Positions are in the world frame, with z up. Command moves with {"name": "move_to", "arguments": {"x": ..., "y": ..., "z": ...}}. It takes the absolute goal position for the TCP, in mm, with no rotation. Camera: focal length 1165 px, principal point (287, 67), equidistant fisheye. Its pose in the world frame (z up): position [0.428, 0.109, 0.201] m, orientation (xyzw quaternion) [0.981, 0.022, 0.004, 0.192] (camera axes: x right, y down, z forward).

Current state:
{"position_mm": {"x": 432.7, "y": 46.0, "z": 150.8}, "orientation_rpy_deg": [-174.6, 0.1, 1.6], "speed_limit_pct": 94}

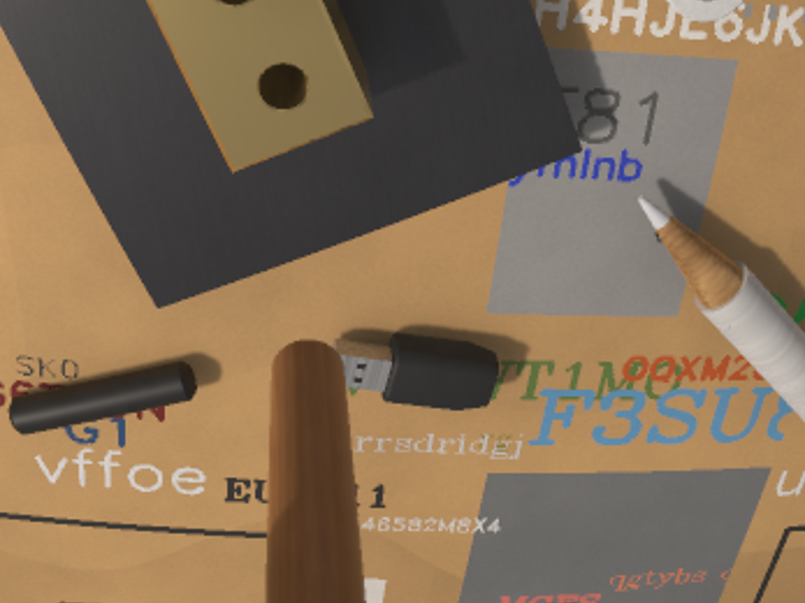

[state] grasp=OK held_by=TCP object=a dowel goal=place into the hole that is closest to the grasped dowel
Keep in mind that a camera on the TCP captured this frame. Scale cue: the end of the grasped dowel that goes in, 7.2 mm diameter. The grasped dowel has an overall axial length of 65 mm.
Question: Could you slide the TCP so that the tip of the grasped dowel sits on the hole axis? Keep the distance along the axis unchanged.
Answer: {"name": "move_to", "arguments": {"x": 430.2, "y": 43.4, "z": 150.8}}
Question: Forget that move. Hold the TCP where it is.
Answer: {"name": "move_to", "arguments": {"x": 432.7, "y": 46.0, "z": 150.8}}
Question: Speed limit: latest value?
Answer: 94%
